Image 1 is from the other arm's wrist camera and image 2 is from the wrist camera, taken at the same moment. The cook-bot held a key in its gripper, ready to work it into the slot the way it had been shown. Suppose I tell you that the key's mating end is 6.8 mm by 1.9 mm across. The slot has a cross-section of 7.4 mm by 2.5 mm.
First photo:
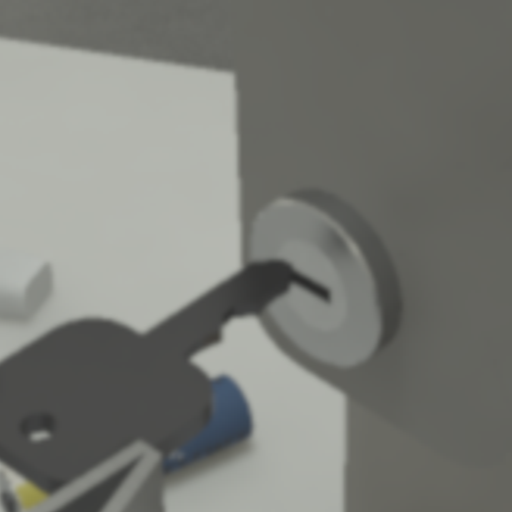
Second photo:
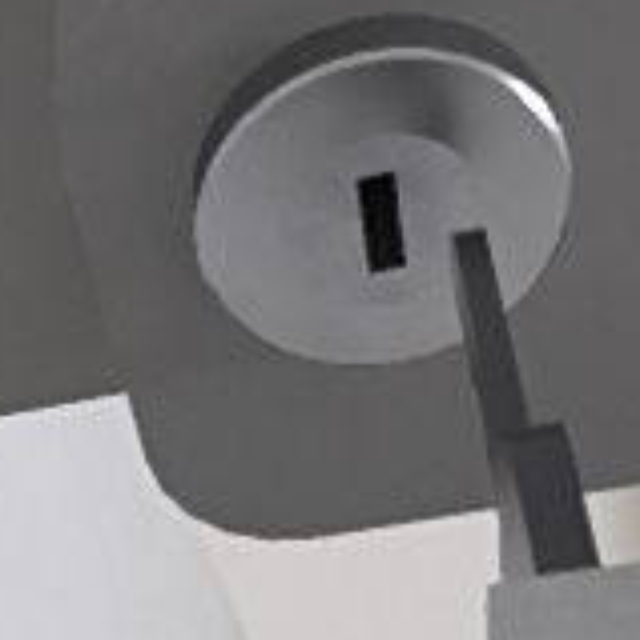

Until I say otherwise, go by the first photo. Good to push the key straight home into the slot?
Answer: No. Tilt the key's rear end 4° toward the top of the picture and 5° away from the viewer, pivoting on its tip. Move the key 4 mm toward the bottom of the picture and 3 mm away from the viewer. Then slide it straight in.
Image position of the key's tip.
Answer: (287, 267)
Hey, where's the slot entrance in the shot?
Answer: (311, 285)
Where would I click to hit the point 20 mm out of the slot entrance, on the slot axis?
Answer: (194, 353)
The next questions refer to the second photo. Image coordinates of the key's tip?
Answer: (463, 241)
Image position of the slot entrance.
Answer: (381, 223)
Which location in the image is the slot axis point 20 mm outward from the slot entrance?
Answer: (416, 429)
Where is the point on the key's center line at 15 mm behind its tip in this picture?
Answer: (502, 417)
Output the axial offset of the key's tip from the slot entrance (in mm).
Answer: 4
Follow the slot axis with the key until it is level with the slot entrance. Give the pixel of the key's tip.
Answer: (456, 204)
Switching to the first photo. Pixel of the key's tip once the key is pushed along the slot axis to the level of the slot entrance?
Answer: (309, 255)
